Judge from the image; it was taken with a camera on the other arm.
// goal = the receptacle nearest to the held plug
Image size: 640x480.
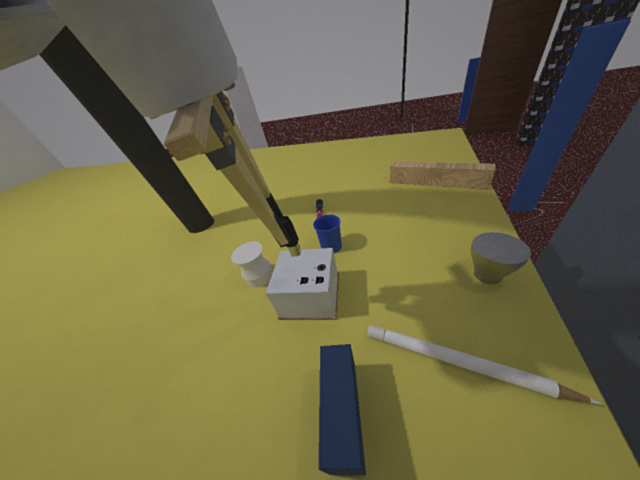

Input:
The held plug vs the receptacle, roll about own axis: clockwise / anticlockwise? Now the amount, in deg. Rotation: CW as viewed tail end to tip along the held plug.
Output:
Hard to tell from this view: probably between 24° clockwise and 12° anticlockwise. A closer look or another angle would help.

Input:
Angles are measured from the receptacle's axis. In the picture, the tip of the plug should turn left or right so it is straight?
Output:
left

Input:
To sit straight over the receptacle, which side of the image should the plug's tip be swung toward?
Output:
Left
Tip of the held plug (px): [296, 253]
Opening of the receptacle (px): [304, 280]
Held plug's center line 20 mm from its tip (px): [288, 234]
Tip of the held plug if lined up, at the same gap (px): [294, 253]
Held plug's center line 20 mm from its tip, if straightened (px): [290, 234]
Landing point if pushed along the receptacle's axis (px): [306, 280]
